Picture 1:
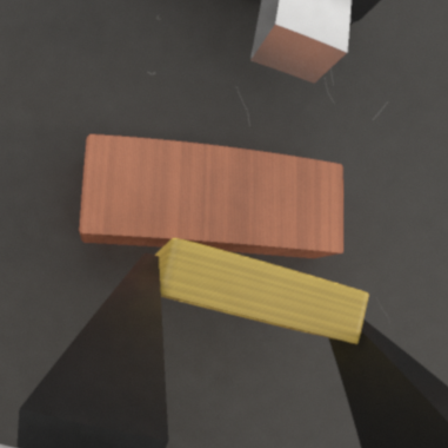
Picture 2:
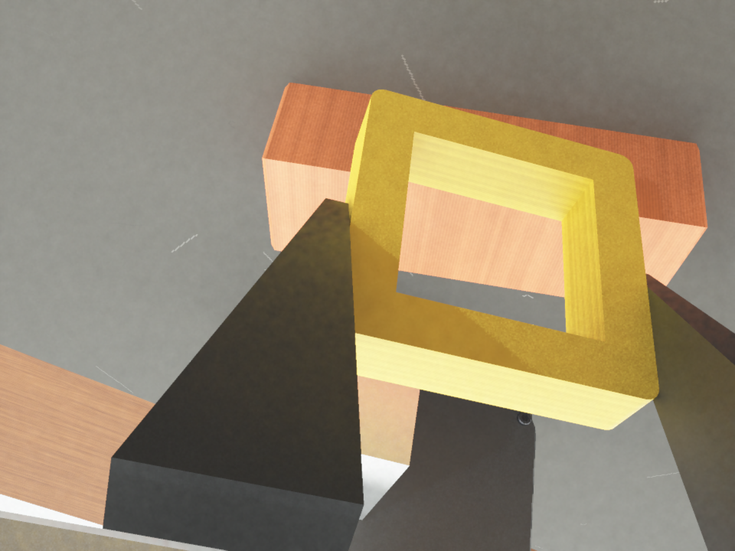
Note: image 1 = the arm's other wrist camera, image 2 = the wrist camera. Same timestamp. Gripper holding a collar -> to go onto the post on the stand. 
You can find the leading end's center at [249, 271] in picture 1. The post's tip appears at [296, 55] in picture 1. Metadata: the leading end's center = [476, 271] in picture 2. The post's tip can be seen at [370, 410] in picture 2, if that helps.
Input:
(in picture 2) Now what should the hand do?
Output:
Roll the collar 2° clockwise, as seen from its rear end. Then slide it straight on.
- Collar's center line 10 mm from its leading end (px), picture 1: [241, 304]
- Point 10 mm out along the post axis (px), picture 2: [378, 396]
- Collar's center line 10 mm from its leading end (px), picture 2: [497, 241]
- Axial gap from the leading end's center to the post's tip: 77 mm
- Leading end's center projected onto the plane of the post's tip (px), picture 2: [382, 417]
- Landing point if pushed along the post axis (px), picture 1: [288, 50]
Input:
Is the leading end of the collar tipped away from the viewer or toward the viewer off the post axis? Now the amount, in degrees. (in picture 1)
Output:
Toward, 1°
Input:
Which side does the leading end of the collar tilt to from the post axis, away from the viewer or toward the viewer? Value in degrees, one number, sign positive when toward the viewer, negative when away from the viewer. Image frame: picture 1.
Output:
1
